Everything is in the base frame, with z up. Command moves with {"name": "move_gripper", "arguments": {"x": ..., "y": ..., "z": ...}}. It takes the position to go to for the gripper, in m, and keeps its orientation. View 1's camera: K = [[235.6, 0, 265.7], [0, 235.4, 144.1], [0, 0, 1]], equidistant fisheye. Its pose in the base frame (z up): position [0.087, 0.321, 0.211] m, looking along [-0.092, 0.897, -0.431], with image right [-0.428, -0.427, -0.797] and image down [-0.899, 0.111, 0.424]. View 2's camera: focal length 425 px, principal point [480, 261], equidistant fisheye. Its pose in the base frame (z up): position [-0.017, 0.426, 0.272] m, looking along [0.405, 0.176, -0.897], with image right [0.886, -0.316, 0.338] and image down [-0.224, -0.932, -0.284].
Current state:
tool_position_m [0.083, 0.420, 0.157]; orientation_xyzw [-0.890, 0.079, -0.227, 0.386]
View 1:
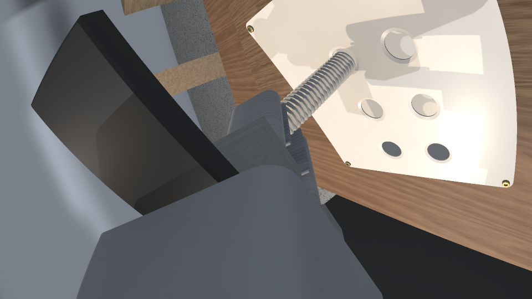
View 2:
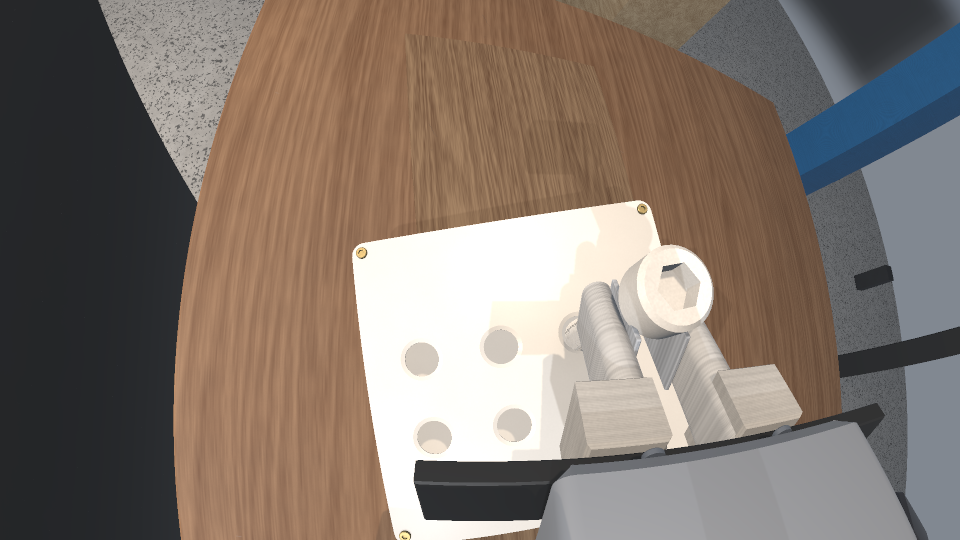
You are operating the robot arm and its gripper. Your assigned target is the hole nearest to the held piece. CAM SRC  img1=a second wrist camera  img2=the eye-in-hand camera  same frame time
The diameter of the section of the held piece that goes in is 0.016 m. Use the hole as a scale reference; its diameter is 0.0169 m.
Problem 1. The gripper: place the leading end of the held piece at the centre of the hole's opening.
{"name": "move_gripper", "arguments": {"x": 0.084, "y": 0.422, "z": 0.155}}
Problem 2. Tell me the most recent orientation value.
[-0.890, 0.079, -0.227, 0.386]
